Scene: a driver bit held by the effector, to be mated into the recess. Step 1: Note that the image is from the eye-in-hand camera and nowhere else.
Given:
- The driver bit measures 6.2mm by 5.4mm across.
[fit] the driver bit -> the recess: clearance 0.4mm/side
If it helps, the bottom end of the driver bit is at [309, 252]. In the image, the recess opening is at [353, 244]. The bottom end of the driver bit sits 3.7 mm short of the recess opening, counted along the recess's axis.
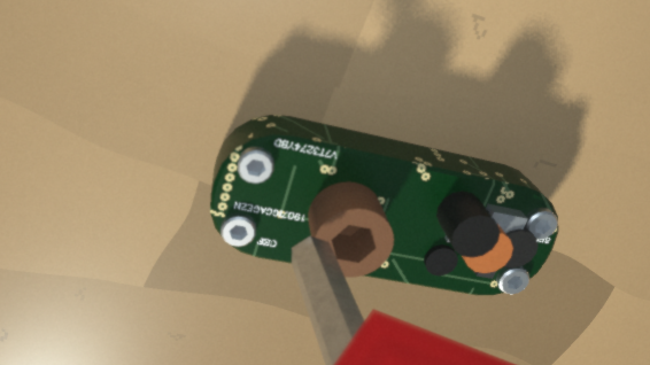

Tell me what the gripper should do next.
Swing the driver bit's back end 7.1° left and 6.1° towards the camera, pivoting on its leading end. Roll it 13.2° counterclockwise, as seen from its back end. Move the driver bit 6.5 mm right and 3.0 mm away from the camera. Then push it straight in.
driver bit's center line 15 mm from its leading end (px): [340, 330]
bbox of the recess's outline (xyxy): [332, 225, 375, 262]
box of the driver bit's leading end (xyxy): [291, 235, 328, 268]
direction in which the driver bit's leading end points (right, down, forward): [-0.24, -0.46, 0.85]
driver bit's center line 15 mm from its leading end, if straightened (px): [322, 325]
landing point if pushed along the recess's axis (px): [307, 237]
